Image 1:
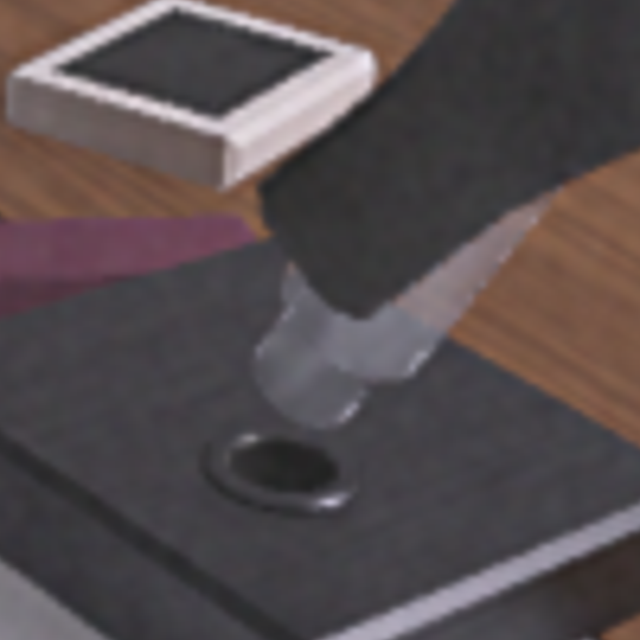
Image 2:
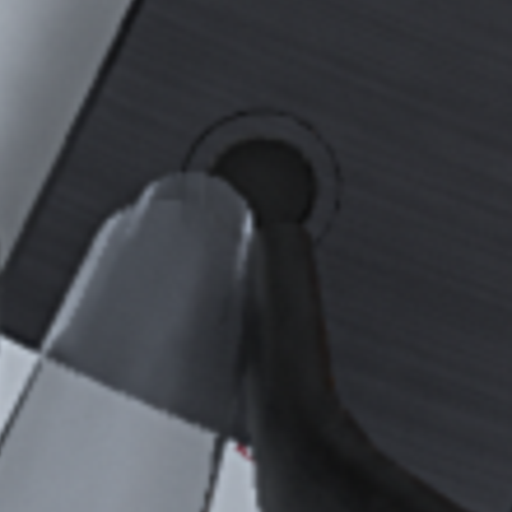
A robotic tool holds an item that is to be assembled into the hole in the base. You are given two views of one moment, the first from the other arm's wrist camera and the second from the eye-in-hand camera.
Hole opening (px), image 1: (283, 462)
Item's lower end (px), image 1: (300, 385)
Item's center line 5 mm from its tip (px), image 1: (325, 352)
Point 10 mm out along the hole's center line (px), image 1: (294, 372)
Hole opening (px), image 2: (260, 188)
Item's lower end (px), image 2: (194, 219)
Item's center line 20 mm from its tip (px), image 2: (152, 338)
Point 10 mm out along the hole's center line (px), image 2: (260, 189)
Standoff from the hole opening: 12.1 mm
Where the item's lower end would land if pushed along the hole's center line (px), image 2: (200, 216)
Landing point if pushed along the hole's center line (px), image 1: (286, 496)
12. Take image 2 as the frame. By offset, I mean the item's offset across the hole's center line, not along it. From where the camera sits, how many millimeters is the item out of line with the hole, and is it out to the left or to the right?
5.9 mm, to the left
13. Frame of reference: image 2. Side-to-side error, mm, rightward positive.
-5.9 mm
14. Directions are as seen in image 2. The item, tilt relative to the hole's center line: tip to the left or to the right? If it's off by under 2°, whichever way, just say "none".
Right
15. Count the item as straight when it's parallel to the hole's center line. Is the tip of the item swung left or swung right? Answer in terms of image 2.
It's swung right.
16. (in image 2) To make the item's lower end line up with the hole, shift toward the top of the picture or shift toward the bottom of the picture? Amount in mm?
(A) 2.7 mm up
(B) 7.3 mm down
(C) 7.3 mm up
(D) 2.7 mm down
A
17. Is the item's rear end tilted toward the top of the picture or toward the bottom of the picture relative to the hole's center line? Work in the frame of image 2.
Down
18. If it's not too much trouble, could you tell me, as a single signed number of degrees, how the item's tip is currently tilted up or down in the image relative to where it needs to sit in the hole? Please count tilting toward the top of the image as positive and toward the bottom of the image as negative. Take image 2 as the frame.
+27°
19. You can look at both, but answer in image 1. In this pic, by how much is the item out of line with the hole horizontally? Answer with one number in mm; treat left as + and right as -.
-0.7 mm
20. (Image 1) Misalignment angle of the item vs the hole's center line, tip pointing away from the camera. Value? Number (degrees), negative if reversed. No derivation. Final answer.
+16
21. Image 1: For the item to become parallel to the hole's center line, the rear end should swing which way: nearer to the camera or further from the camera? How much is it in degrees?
Further, 16°
